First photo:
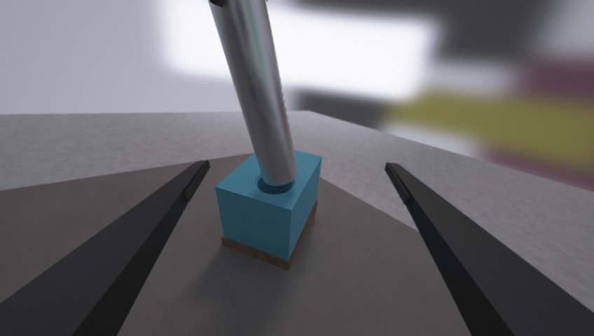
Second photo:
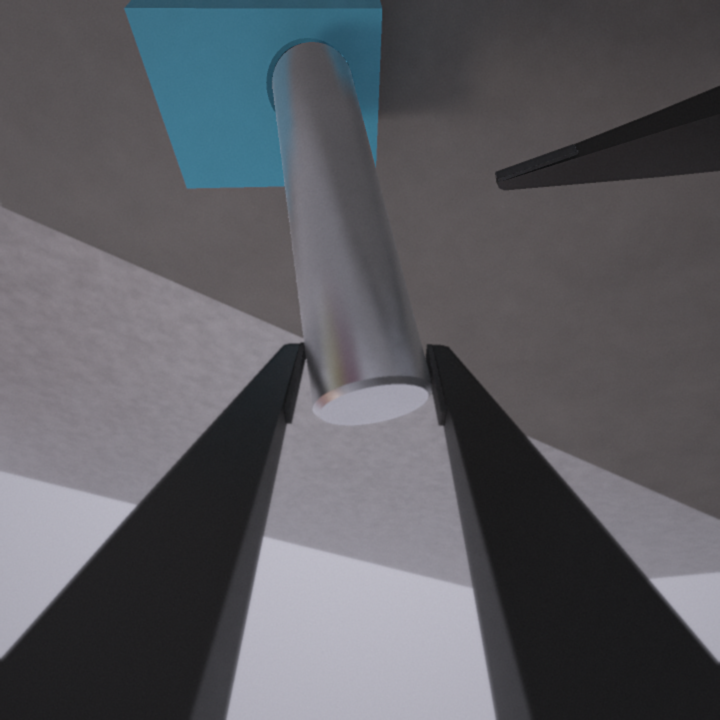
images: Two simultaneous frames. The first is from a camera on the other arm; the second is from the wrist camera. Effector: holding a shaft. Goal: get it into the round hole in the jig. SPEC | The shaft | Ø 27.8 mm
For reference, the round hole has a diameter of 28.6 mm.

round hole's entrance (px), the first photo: [274, 181]
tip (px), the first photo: [280, 175]
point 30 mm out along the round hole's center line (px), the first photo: [275, 148]
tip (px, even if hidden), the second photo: [312, 83]
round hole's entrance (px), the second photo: [311, 90]
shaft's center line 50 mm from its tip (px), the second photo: [332, 186]
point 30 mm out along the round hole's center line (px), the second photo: [310, 129]
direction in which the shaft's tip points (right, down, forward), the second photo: [-0.17, -0.89, 0.43]
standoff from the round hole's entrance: 8.2 mm
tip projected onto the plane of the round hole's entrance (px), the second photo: [312, 74]
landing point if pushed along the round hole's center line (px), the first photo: [280, 183]
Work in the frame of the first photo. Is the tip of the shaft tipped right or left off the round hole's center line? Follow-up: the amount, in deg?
right, 12 deg
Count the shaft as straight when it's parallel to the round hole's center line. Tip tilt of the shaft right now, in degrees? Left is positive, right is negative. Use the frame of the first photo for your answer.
-12°
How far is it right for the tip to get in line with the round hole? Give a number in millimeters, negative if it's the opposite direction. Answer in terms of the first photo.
-4.5
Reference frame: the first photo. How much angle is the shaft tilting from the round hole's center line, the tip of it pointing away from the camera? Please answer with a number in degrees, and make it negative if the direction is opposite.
+1
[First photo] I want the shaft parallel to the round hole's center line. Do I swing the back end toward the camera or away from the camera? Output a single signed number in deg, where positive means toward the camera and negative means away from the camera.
-1
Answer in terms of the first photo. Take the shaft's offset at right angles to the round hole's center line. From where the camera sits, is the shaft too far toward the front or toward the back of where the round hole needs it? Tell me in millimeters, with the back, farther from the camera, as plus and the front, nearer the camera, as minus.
-3.1 mm
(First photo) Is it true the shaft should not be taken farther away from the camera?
No
